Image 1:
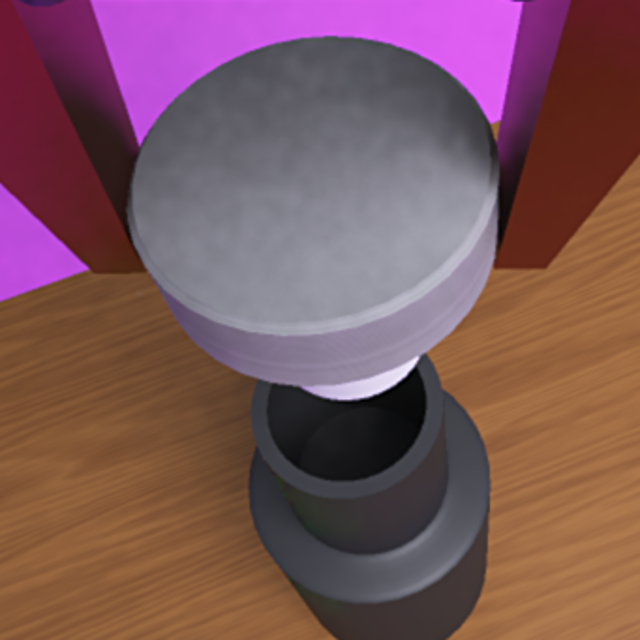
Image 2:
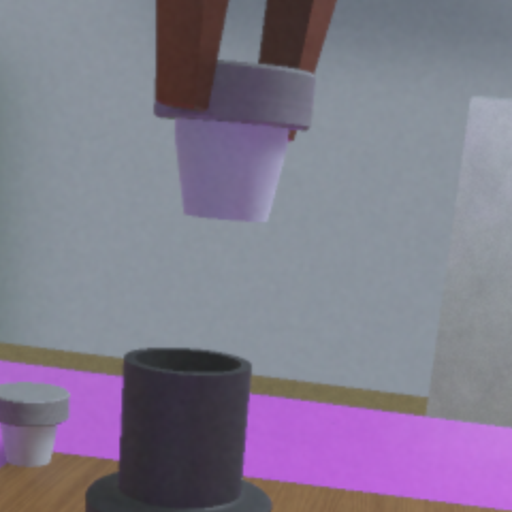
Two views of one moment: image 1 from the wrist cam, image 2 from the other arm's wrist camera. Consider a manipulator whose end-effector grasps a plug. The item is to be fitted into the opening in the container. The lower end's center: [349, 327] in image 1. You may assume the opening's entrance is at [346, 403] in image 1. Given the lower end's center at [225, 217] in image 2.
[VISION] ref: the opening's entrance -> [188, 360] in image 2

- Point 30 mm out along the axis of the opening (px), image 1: [325, 334]
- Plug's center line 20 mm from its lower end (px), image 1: [332, 259]
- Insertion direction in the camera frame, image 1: [0.10, 0.53, 0.84]
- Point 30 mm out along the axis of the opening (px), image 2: [194, 261]
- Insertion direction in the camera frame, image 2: [-0.08, 0.95, 0.30]
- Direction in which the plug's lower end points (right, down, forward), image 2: [-0.08, 0.95, 0.30]
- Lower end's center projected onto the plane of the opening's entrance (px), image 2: [215, 361]
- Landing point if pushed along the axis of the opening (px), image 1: [374, 430]
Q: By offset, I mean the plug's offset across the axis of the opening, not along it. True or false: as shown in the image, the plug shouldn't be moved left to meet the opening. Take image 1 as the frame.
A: False
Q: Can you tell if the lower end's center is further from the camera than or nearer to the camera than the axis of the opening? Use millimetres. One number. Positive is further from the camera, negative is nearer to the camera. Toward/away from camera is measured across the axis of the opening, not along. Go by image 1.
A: -7
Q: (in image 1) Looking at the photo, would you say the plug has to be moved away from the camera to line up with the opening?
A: Yes
